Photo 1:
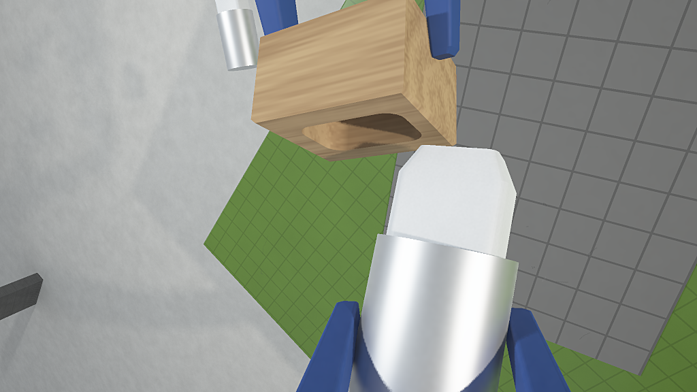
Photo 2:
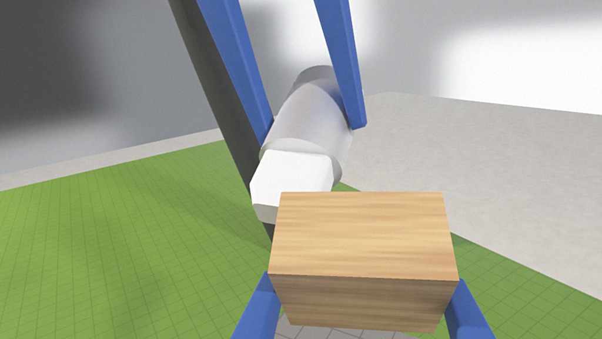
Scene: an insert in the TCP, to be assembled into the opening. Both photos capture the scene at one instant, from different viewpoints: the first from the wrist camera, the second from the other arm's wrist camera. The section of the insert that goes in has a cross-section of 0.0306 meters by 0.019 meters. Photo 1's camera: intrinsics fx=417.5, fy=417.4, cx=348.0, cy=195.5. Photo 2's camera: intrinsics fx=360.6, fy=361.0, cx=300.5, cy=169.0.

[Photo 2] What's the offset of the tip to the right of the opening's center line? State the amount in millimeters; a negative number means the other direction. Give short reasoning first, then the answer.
Tip at (280, 216), opening at (355, 225)
Gap along the axis ≈ 8.1 mm
Pushed straight in, it lands at (277, 233)
Its miss has a component of 76.6 px left
Scale that way ≈ 2.67 px/mm
Offset = 76.6 / 2.67 = 28.7 mm
So: -28.7
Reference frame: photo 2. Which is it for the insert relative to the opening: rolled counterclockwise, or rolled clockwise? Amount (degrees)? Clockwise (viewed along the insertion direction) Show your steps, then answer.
Across its tip, its midline runs from (255, 212) to (306, 220)
Matched to the opening, that would run from (255, 211) to (306, 221)
So it's rolled about 2° clockwise
So: 2 degrees clockwise
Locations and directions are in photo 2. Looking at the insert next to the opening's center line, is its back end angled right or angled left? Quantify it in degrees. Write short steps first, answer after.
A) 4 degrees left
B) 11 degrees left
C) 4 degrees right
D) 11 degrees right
Tip at (280, 216)
50 mm back along its center line: (312, 132)
If it were straight, that would be at (293, 130)
The difference has a component of 19.0 px right
At about 2.04 px/mm, that's 19.0 / 2.04 = 9.3 mm
Its back end leans asin(9.3 / 50) = 11° that way, so its tip points left
So: D
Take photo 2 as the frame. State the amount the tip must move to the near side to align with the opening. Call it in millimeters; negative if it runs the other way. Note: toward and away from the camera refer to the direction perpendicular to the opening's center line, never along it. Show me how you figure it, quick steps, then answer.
Photo 2: tip at (280, 216), opening at (355, 225)
Photo 1: tip at (462, 153), opening at (361, 134)
Let g be the gap along the axis, d the offset away from photo 2's camera, and s the offset to the right in photo 2
s ≈ -28.7 mm
In photo 2 it looks 3.1 mm out along the axis: 0.85 g - 0.52 d - 0.07 s = 3.1
In photo 1 it looks 4.2 mm out along the axis: 0.93 g + 0.28 d + 0.22 s = 4.2
Solving: g = 8.0 mm, d = 11.0 mm
So: +11.0
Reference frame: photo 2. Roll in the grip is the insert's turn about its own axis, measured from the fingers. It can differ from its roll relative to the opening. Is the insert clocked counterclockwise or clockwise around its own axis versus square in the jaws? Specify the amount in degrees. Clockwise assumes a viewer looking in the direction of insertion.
19 degrees counterclockwise
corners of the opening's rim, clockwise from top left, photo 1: (294, 129), (396, 110), (427, 138), (334, 151)
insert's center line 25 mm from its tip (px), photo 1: (446, 239)
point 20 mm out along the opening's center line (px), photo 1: (357, 196)
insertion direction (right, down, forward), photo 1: [0.06, -0.97, 0.22]
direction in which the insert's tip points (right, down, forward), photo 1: [0.21, -0.97, 0.11]
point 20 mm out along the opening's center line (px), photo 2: (355, 182)
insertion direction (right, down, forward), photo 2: [-0.10, 0.76, -0.64]
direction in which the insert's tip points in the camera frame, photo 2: [-0.28, 0.74, -0.61]
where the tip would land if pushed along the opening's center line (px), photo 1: (462, 127)
